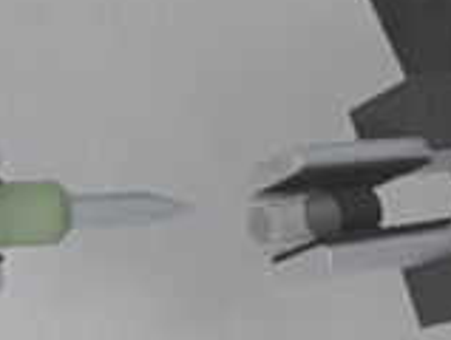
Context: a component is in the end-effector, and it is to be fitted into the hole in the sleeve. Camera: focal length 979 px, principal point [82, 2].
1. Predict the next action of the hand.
Tilt the component's back end 6° down in the image and 18° closer to the camera, pivoting on its leading end. Move the component 4 mm down in the image and 18 mm farther from the camera. Then push it straight in.

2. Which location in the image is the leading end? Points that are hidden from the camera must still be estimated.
[192, 207]

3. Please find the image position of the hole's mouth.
[259, 225]

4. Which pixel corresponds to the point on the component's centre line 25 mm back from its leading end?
[24, 213]

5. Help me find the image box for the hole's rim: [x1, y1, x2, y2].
[248, 206, 271, 243]

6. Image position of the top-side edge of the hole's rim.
[256, 206]

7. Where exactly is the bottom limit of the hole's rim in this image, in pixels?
[263, 243]

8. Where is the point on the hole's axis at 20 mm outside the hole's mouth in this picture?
[164, 241]

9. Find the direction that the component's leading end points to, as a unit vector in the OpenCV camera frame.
[0.99, 0.00, 0.17]

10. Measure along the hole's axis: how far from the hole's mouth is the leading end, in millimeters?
25 mm

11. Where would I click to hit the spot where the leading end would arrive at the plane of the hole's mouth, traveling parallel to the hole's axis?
[322, 188]
